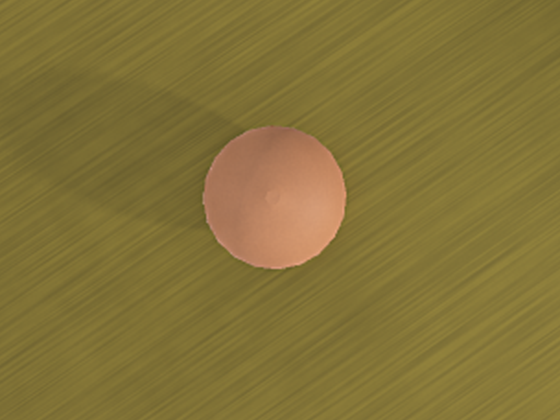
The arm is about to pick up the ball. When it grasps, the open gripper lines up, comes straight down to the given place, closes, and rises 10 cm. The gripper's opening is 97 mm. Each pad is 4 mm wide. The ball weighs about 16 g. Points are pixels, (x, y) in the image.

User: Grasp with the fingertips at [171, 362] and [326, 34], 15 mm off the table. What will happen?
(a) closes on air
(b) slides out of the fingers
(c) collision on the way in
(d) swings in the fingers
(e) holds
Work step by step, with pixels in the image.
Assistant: Way in: clear.
The fingers overlap it by 21 mm from their tips.
Width at the pads: 35 mm
Once gripped, the pads press on it about 20° from head-on.
Weight: about 16 g
Center of mass: [274, 196], 6 mm horizontally from the middle of where it's gripped
The pads can hold that.
Answer: e
